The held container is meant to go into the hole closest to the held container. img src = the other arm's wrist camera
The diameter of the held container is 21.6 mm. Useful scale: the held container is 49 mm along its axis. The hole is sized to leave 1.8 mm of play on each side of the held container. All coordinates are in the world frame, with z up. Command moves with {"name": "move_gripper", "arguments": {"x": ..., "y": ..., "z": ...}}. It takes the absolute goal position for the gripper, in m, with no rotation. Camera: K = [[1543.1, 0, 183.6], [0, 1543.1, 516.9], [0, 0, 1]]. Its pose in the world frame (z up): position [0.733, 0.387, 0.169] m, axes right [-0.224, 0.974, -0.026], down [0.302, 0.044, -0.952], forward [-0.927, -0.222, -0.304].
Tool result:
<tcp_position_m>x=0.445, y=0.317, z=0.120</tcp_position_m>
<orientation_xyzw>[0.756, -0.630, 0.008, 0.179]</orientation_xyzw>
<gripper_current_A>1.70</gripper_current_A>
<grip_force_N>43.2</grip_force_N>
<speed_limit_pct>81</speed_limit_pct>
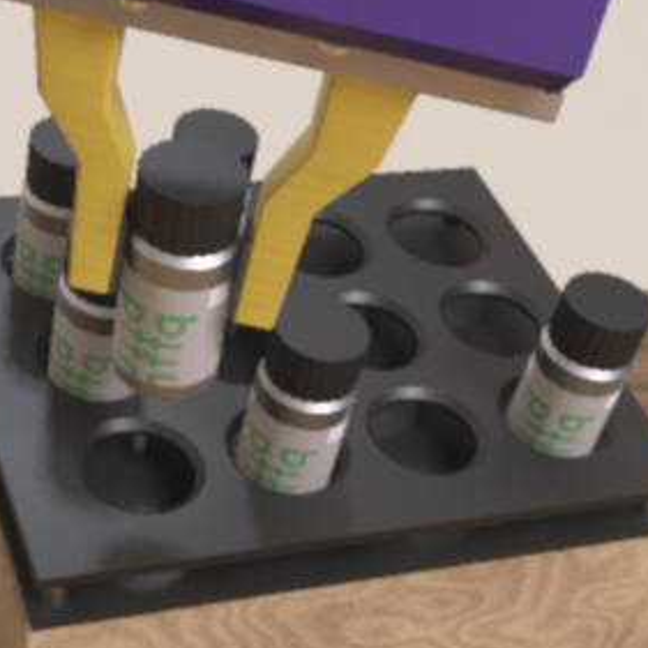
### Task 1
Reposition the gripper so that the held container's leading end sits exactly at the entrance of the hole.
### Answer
{"name": "move_gripper", "arguments": {"x": 0.434, "y": 0.308, "z": 0.096}}
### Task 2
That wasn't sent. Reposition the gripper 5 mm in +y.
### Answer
{"name": "move_gripper", "arguments": {"x": 0.445, "y": 0.322, "z": 0.120}}
